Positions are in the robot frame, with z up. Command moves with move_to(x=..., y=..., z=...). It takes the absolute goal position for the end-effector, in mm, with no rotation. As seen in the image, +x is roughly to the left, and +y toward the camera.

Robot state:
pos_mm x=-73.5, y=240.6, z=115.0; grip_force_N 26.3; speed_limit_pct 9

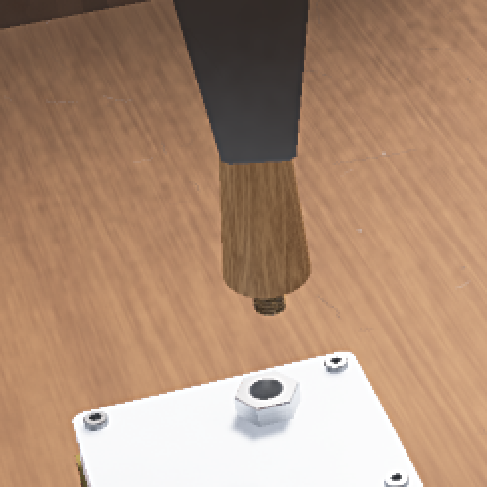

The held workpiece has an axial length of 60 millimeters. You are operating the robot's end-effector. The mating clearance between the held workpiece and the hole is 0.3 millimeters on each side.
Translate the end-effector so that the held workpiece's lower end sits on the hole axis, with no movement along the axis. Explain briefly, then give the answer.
Now at x=-73.5, y=240.6, z=115.0
Move by x=3.6, y=-1.4, z=0.0
x: -73.5 + 3.6 = -69.9
y: 240.6 - 1.4 = 239.2
z: 115.0 + 0.0 = 115.0
Answer: move_to(x=-69.9, y=239.2, z=115.0)
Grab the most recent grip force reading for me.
26.3 N
